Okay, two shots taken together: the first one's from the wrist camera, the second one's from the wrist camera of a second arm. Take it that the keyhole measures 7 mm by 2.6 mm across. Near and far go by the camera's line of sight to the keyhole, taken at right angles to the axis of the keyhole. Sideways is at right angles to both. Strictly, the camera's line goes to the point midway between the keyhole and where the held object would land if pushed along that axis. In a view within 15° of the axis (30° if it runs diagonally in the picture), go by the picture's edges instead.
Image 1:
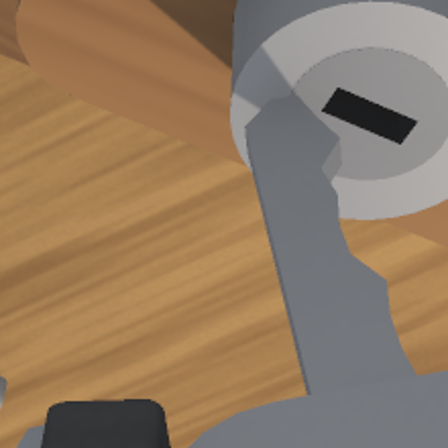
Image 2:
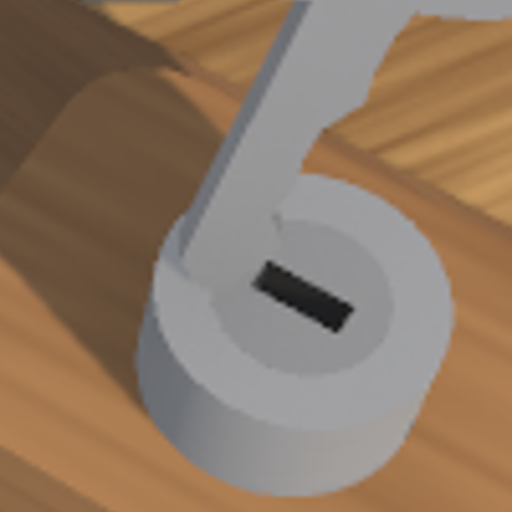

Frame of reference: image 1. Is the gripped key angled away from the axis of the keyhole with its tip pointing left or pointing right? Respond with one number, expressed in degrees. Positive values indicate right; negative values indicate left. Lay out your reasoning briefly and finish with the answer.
Tip at (285, 110)
30 mm back along its center line: (364, 383)
If it were straight, that would be at (286, 418)
The difference has a component of 79.1 px right
At about 16.51 px/mm, that's 79.1 / 16.51 = 4.8 mm
Its rear end leans asin(4.8 / 30) = 9° that way, so its tip points left
So: -9
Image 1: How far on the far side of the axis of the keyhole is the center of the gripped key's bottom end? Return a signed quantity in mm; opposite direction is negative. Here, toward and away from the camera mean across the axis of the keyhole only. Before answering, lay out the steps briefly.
Image 1: tip at (285, 110), keyhole at (369, 116)
Image 2: tip at (213, 275), keyhole at (302, 297)
Let g be the gap along the axis, d the offset away from image 1's camera, and s the offset to the right in image 1
s ≈ -6.4 mm
In image 1 it looks -0.8 mm out along the axis: 0.63 g + 0.78 d + 0.03 s = -0.8
In image 2 it looks -0.6 mm out along the axis: 0.52 g - 0.81 d + 0.27 s = -0.6
Solving: g = 0.4 mm, d = -1.1 mm
So: -1.1
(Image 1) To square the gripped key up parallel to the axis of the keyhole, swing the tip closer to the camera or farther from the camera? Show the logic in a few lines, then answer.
Tip at (285, 110)
30 mm back along its center line: (364, 383)
If it were straight, that would be at (286, 418)
The difference has a component of 25.1 px closer to the camera
At about 11.24 px/mm, that's 25.1 / 11.24 = 2.2 mm
Its rear end leans asin(2.2 / 30) = 4° that way, so its tip points farther from the camera
So: Closer
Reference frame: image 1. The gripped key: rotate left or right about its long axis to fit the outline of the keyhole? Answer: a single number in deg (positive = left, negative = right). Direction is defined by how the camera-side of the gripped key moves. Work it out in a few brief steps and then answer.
Across its tip, its midline runs from (271, 112) to (298, 108)
Matched to the keyhole, that would run from (273, 106) to (297, 114)
So it's rolled about 32° left
So: -32
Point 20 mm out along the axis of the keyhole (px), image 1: (382, 304)
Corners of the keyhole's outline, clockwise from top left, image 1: (337, 86), (418, 121), (400, 144), (320, 110)
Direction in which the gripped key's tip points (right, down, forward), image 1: [-0.20, -0.52, 0.83]
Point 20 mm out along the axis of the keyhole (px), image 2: (355, 142)
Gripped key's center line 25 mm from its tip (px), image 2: (329, 57)
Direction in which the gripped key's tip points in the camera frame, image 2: [-0.13, 0.56, 0.82]
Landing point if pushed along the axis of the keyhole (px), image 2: (212, 278)
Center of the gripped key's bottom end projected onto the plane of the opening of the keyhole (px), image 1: (285, 107)
